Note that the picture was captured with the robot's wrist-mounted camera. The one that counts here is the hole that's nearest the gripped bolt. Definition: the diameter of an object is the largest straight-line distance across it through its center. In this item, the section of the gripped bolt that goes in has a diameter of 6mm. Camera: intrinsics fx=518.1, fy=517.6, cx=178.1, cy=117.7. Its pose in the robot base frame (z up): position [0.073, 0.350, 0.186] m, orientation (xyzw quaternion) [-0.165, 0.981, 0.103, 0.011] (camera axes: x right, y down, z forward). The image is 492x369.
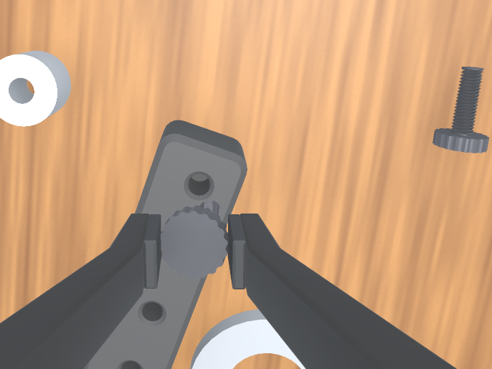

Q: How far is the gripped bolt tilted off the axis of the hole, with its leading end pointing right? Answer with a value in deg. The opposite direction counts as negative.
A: 9
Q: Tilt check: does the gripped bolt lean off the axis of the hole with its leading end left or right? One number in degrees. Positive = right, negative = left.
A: 9
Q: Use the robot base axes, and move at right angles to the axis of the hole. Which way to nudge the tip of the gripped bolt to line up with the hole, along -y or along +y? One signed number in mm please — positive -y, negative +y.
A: -0.7
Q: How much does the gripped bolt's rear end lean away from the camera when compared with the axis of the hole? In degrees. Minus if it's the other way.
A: -4
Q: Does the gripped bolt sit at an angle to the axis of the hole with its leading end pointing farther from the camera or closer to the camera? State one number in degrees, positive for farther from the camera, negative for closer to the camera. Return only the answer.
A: 4
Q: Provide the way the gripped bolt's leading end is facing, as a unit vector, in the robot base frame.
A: [-0.17, 0.02, -0.98]
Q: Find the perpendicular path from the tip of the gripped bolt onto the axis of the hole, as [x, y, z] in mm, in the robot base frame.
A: [3.0, 0.7, 0.0]
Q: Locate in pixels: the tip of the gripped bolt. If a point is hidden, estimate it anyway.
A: [210, 211]
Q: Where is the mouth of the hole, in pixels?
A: [199, 186]
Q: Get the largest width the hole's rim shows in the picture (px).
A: 23
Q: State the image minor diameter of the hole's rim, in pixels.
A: 21
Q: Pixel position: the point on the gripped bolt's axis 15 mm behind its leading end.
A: [200, 231]
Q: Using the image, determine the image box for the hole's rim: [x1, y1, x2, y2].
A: [187, 175, 210, 196]
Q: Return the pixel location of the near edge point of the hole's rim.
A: [199, 175]
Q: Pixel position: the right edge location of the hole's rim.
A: [210, 186]
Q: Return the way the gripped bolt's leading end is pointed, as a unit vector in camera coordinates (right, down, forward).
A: [0.21, -0.12, 0.97]
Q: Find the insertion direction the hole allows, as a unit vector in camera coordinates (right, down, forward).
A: [0.05, -0.20, 0.98]
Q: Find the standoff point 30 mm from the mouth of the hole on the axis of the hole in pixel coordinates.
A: [196, 229]
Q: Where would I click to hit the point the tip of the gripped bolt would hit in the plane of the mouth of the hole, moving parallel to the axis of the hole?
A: [209, 187]
